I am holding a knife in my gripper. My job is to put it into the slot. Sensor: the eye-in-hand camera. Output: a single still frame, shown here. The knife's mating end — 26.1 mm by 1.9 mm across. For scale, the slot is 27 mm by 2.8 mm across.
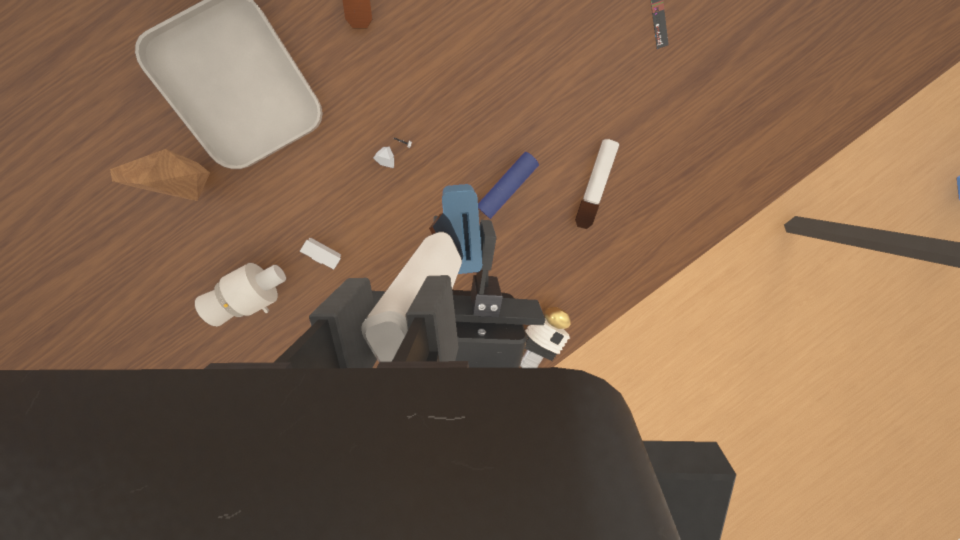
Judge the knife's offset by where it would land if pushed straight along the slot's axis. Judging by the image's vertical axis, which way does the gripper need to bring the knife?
Down
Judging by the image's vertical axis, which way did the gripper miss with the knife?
Up
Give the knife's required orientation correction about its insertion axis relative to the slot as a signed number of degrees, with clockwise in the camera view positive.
19°
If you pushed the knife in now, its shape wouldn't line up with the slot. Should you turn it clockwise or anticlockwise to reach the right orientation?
Turn it clockwise.
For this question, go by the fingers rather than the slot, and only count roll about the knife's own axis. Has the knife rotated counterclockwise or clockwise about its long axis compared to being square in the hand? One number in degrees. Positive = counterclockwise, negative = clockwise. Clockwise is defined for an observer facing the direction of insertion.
+19
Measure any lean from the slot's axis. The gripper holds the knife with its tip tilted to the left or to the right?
The tip is tilted to the right.
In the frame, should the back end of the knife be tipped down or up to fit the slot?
up
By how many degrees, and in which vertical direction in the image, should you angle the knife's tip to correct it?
3° down
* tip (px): (454, 231)
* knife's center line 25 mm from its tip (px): (446, 245)
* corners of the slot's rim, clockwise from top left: (462, 214), (467, 213), (471, 260), (466, 261)
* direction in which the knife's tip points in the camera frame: [0.09, -0.38, 0.92]
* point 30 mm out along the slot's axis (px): (469, 252)
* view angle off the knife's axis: 19°
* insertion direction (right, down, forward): [-0.08, -0.32, 0.94]
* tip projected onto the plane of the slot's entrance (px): (454, 231)
